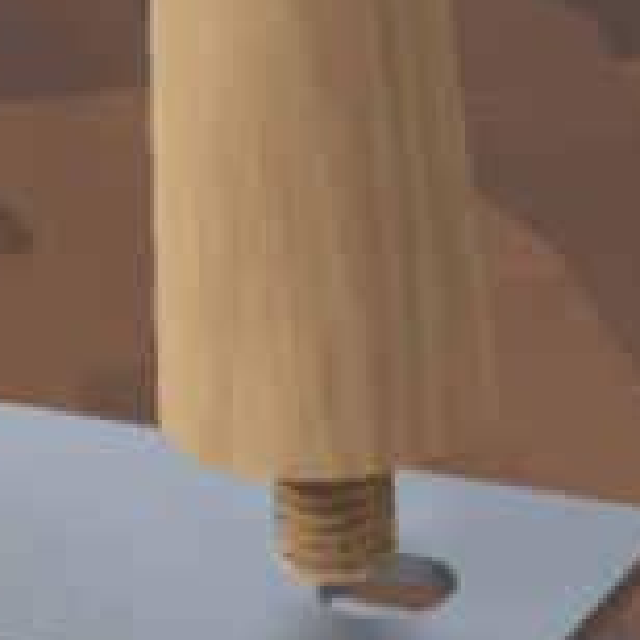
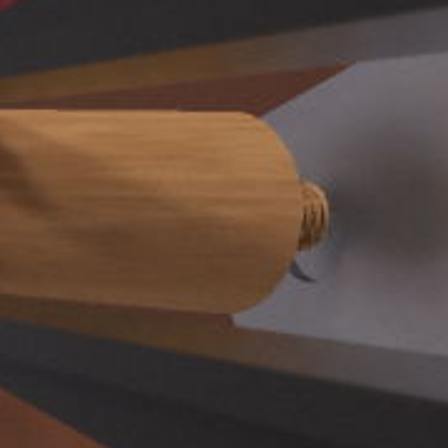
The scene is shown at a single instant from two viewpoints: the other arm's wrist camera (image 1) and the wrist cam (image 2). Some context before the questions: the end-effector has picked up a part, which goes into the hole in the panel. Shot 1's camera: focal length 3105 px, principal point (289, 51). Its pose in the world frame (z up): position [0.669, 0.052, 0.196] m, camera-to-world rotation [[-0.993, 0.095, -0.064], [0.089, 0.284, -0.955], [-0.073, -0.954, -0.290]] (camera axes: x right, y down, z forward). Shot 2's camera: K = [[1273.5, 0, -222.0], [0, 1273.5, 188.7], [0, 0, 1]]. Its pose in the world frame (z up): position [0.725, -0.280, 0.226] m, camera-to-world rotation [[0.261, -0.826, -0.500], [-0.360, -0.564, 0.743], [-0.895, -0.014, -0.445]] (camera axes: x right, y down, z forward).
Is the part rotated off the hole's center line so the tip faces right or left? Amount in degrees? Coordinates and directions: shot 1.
0 degrees
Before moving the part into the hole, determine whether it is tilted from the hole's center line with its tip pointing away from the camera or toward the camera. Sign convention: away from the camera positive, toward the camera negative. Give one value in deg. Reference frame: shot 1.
3
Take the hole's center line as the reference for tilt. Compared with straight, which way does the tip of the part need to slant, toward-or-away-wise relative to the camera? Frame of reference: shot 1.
Toward the camera
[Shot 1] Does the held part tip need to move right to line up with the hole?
yes
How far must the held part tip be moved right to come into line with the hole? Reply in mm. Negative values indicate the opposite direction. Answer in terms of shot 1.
3.8
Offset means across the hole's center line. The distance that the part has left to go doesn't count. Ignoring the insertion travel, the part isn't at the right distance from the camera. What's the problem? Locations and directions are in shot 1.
It's too close to the camera.
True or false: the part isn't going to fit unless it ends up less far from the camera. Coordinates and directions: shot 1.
False
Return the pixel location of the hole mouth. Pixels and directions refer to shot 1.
(387, 585)
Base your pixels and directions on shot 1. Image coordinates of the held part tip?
(338, 555)
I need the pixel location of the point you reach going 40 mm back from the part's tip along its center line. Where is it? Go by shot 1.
(305, 98)
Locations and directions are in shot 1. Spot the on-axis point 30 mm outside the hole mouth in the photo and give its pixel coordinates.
(363, 242)
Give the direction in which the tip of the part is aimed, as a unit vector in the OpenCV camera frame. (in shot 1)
[0.07, 0.94, 0.34]
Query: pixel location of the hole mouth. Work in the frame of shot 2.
(309, 241)
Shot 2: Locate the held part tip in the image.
(302, 216)
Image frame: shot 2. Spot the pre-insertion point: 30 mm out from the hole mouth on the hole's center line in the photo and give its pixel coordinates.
(145, 242)
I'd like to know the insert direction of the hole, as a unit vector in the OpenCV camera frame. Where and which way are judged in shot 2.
[0.90, 0.01, 0.45]
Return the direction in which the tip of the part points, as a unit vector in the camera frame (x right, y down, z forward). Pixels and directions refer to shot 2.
[0.91, 0.05, 0.40]
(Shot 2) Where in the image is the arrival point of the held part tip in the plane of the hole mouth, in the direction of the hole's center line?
(320, 216)
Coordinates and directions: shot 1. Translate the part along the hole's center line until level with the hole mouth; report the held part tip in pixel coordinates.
(341, 593)
